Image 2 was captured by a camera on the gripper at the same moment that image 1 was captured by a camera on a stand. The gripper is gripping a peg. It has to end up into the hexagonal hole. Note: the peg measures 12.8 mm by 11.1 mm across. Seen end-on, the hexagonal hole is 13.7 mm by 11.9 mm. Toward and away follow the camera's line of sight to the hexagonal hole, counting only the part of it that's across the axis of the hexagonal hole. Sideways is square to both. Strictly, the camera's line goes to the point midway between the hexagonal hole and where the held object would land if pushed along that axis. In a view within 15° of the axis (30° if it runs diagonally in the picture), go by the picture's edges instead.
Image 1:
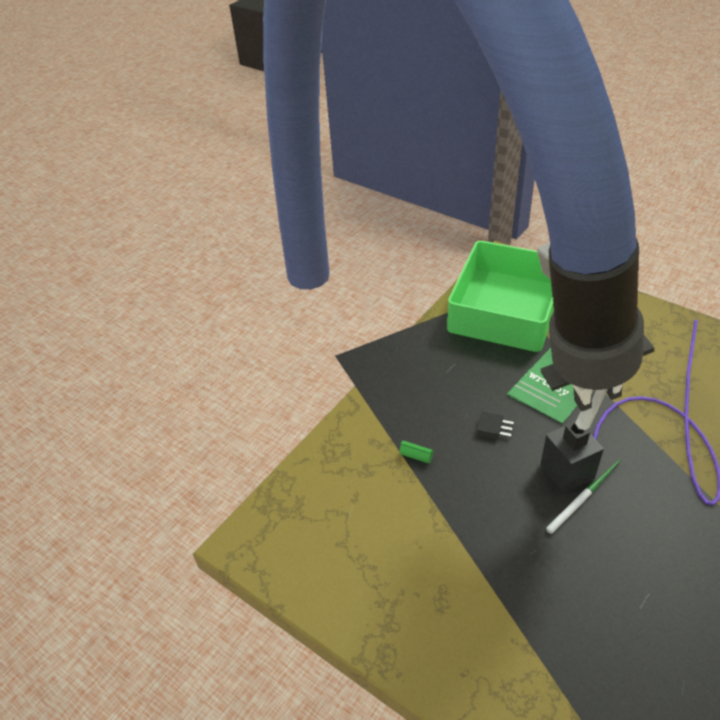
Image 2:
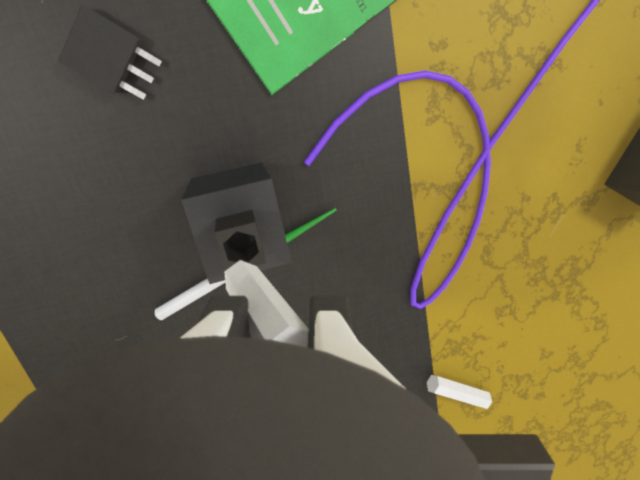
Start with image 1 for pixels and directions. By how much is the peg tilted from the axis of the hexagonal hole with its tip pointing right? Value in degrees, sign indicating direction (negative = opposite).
-8
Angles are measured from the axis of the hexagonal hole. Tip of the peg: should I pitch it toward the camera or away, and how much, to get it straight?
Away, 9°
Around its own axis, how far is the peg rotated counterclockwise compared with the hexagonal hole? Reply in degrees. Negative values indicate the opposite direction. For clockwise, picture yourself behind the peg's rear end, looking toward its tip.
-11
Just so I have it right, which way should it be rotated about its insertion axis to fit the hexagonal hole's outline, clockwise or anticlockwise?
Anticlockwise
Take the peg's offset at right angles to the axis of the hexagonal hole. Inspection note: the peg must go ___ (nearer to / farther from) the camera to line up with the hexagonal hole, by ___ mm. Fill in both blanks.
Farther from, 5 mm
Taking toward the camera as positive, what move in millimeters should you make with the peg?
-5 mm
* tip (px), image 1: (582, 425)
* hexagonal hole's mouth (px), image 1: (577, 428)
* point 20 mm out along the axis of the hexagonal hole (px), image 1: (581, 414)
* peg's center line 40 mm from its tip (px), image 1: (597, 392)
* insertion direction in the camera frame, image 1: [0.05, 0.70, 0.71]
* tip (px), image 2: (241, 277)
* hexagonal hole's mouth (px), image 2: (241, 248)
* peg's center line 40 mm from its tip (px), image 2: (278, 332)
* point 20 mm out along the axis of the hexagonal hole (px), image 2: (243, 269)
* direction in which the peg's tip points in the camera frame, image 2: [-0.41, -0.27, 0.87]
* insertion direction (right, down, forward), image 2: [-0.22, -0.32, 0.92]
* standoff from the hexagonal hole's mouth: 13 mm
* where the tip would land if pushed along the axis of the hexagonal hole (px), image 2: (240, 263)
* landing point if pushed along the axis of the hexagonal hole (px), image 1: (580, 434)
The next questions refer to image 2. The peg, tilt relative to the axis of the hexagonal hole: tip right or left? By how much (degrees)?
left, 12 degrees
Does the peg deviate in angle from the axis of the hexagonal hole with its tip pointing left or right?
left
